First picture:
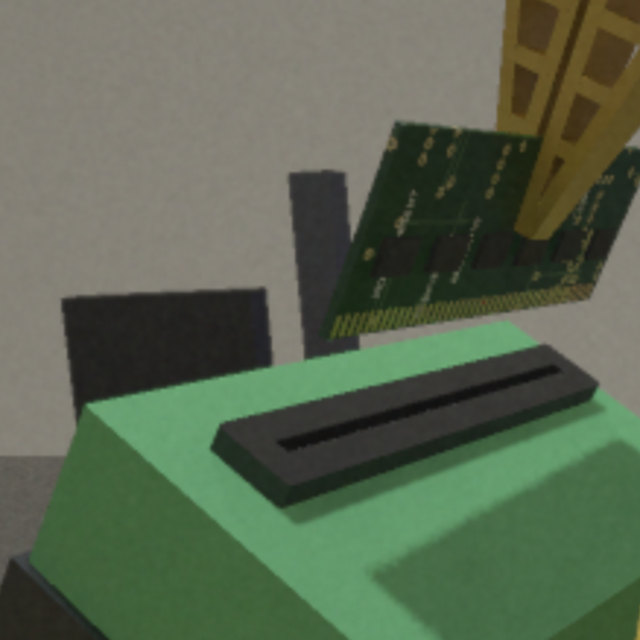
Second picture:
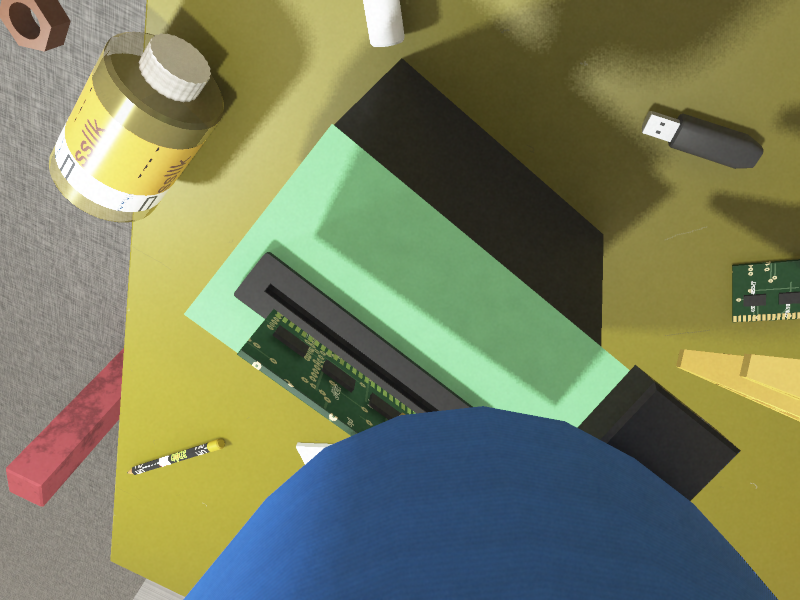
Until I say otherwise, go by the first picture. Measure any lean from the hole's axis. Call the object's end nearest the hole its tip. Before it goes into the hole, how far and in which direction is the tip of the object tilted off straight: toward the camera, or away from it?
4° toward the camera
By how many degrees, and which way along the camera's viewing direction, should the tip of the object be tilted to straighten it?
4° away from the camera
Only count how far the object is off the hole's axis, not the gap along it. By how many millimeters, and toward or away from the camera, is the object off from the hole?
3.7 mm toward the camera.
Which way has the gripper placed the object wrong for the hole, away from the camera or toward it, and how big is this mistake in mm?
Toward the camera, 3.7 mm.
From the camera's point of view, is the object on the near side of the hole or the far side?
The near side.
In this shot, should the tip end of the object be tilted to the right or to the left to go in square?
It should be tilted to the left.
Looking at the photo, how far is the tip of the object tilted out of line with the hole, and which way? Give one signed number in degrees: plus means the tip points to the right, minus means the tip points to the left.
4°
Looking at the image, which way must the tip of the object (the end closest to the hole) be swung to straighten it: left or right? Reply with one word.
left
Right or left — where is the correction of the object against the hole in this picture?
Right
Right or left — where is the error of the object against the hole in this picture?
Left
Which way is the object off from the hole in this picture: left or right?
left
